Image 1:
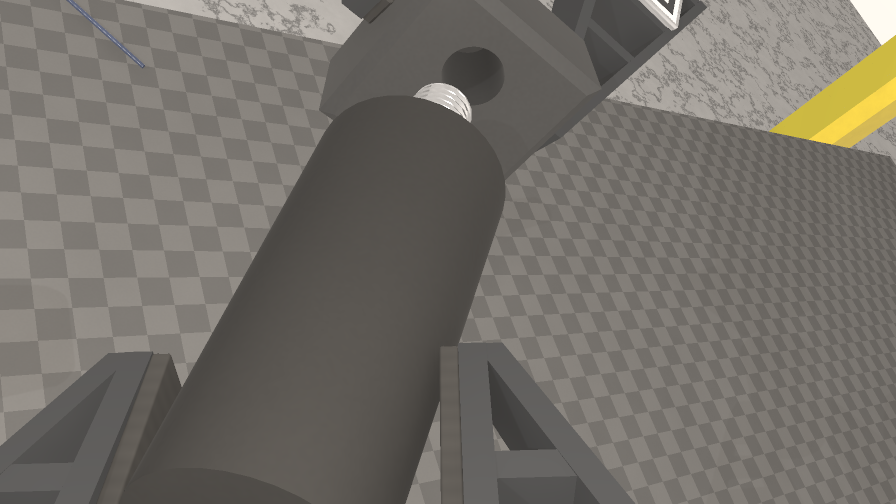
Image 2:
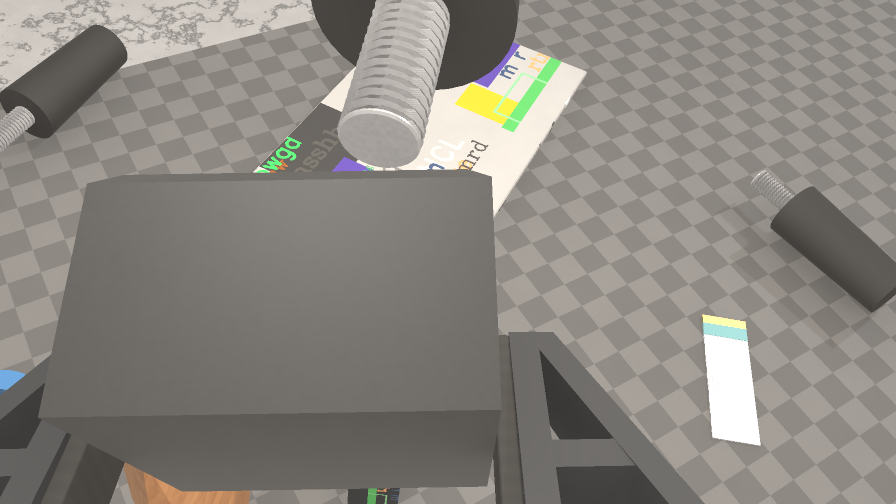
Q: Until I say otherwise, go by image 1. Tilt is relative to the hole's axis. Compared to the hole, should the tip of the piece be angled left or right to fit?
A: Left.
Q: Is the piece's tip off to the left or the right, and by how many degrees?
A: The right, 12°
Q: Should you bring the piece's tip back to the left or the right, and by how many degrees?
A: The left, 12°
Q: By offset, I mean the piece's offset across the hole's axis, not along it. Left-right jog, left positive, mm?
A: -5.4 mm
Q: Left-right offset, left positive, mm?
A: 5.4 mm
